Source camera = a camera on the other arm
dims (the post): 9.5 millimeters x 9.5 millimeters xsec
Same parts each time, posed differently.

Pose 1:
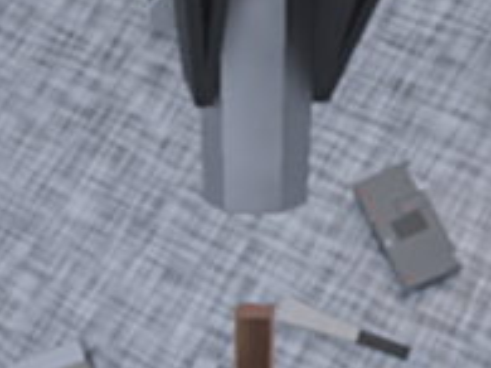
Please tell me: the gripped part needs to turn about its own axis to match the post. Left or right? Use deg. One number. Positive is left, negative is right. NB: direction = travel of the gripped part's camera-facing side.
0
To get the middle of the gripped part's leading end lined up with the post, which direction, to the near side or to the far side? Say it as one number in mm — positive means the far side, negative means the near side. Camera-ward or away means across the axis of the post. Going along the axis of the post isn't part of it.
0
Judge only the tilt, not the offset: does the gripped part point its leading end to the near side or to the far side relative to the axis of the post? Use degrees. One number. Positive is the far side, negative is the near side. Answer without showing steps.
0

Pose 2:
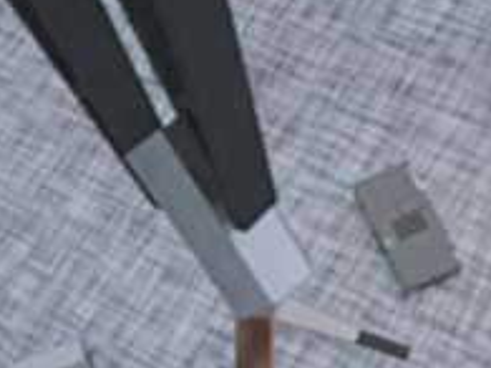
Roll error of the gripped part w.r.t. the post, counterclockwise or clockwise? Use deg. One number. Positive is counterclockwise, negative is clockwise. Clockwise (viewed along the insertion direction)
-27
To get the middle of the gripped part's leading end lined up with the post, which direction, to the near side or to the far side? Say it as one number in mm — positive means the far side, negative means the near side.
2
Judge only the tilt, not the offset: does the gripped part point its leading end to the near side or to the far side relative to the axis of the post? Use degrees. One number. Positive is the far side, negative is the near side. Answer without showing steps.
-3

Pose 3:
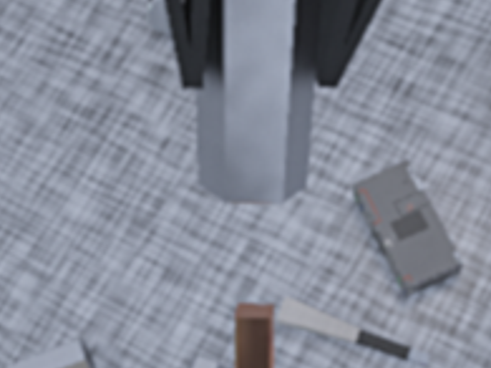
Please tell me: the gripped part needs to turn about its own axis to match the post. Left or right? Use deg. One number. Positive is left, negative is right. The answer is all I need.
5
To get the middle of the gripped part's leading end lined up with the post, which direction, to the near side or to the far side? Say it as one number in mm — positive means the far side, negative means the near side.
5
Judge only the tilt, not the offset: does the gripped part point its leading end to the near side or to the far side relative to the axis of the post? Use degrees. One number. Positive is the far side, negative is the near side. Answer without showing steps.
7
